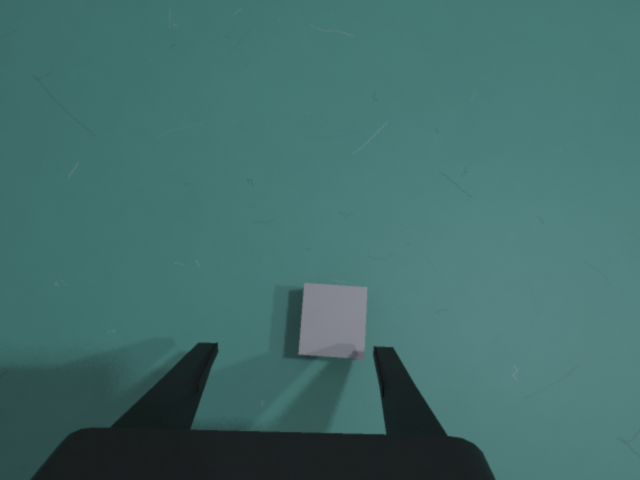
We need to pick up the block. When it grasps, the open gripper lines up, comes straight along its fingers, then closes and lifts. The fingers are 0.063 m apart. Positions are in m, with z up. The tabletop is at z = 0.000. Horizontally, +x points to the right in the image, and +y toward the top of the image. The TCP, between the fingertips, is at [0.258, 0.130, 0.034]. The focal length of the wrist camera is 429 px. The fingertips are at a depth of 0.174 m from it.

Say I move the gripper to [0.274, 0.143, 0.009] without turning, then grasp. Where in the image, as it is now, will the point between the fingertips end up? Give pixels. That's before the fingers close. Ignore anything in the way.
[332, 322]

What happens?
It's held firmly, and lifts cleanly.

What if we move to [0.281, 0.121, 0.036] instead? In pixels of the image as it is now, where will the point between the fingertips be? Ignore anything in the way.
[352, 374]

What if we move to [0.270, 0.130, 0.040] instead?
[326, 348]

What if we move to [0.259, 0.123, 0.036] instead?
[297, 368]
